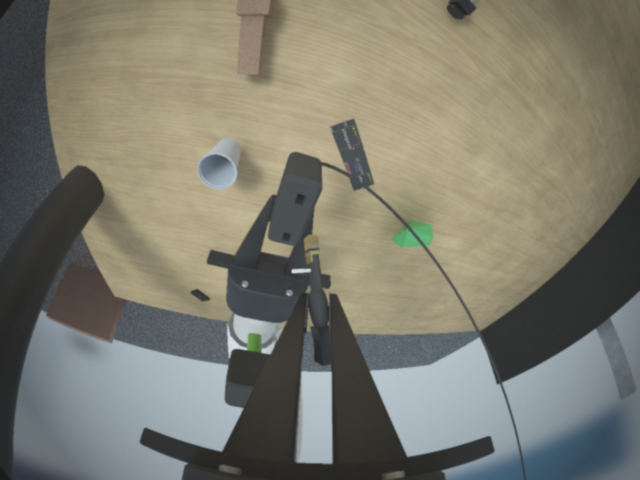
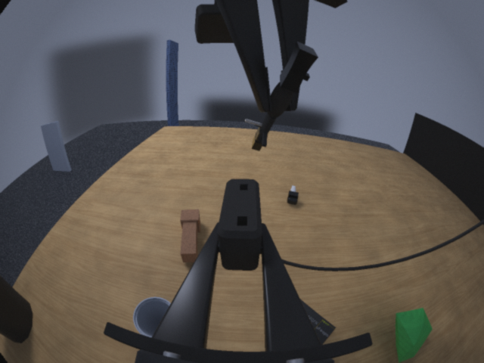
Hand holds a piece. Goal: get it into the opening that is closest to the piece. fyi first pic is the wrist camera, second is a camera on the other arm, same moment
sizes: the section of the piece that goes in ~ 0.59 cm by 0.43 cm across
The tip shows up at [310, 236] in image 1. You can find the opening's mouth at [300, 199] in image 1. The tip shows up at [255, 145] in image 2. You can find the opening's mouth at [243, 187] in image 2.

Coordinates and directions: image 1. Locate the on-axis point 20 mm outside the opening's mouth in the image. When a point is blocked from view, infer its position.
[298, 226]
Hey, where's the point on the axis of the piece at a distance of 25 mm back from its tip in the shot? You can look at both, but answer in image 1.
[317, 295]
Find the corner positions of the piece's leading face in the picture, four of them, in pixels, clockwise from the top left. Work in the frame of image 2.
[252, 140], [260, 142], [259, 151], [251, 149]
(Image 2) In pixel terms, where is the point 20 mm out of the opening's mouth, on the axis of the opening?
[244, 154]
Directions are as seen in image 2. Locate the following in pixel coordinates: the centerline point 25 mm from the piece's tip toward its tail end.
[275, 108]
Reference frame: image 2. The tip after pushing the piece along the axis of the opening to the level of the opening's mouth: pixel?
[253, 187]
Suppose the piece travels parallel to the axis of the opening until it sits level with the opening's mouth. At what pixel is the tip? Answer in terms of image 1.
[311, 202]
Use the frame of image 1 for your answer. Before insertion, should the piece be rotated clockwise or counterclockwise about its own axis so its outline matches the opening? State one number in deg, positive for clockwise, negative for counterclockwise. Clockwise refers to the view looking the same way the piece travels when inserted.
-1.1
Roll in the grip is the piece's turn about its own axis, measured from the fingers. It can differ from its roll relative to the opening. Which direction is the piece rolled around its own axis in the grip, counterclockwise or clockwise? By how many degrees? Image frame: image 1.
24.0° clockwise
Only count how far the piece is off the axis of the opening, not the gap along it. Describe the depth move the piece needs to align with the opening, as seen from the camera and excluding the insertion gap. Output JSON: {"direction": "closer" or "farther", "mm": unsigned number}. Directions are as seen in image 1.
{"direction": "closer", "mm": 1}
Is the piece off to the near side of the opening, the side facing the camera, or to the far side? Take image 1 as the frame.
far
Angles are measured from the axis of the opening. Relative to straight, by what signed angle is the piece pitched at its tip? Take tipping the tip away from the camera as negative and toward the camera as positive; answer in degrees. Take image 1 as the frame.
+31.6°
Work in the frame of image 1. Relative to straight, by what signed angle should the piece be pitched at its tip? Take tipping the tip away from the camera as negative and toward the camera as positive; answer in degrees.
-31.6°
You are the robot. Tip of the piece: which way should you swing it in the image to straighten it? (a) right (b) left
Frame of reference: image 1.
a
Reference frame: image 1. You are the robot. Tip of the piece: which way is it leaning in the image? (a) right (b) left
b
